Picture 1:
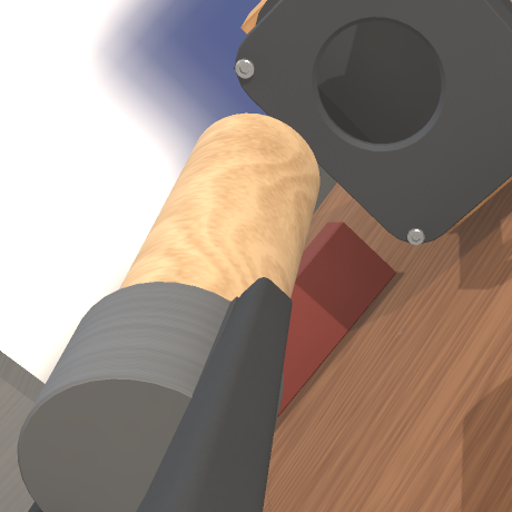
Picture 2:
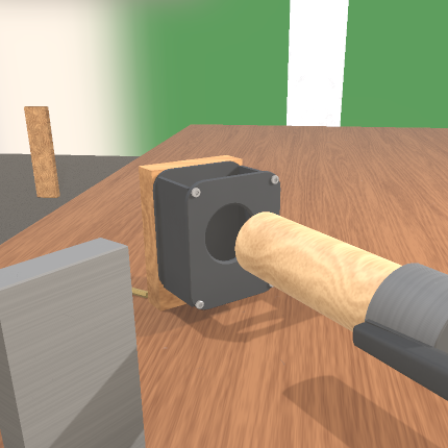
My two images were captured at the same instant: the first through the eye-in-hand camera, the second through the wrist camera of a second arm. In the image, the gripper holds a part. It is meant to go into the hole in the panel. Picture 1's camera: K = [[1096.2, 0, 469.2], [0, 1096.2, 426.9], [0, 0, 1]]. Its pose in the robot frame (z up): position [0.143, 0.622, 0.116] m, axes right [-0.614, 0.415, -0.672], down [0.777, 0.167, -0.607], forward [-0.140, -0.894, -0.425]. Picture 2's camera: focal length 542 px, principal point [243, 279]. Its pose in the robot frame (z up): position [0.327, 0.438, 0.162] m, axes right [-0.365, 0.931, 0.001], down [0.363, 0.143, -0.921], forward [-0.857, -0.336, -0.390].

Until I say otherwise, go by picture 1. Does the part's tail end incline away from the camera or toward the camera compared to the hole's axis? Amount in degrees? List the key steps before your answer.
If it were straight, the part would be seen about 23° from end-on
It's seen about 25° from end-on
Its tail end leans 25 - 23 = 2° away from the camera, so its tip points toward the camera
=> 2° away
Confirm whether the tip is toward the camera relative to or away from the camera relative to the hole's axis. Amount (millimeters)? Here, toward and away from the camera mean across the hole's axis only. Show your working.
Picture 1: tip at [255, 175], hole at [379, 86]
Picture 2: tip at [261, 242], hole at [231, 234]
Let g be the gap along the axis, d the offset away from picture 1's camera, and s the offset to the right in picture 1
s ≈ -23.9 mm
In picture 1 it looks 26.2 mm out along the axis: 0.3 g + 0.95 d + 0.12 s = 26.2
In picture 2 it looks 15.2 mm out along the axis: 0.62 g - 0.41 d + 0.67 s = 15.2
Solving: g = 58.4 mm, d = 12.2 mm
=> 12.2 mm away
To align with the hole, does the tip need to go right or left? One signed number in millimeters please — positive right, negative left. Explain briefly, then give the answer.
Tip at [255, 175], hole at [379, 86]
Gap along the axis ≈ 58.4 mm
Pushed straight in, it lands at [285, 99]
Its miss has a component of 86.2 px left
Scale that way ≈ 3.6 px/mm
Offset = 86.2 / 3.6 = 23.9 mm
=> 23.9
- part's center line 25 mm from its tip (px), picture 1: [238, 221]
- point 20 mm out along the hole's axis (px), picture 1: [375, 109]
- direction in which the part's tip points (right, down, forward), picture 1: [0.00, -0.59, 0.81]
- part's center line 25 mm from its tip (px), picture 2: [293, 258]
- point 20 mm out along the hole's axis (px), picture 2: [250, 242]
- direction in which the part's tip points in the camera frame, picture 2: [-0.56, -0.34, 0.76]
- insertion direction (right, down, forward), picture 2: [-0.58, -0.32, 0.75]
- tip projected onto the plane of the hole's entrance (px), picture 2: [198, 215]
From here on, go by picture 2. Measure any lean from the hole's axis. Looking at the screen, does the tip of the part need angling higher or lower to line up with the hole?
Lower
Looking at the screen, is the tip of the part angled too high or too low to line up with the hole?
Too high
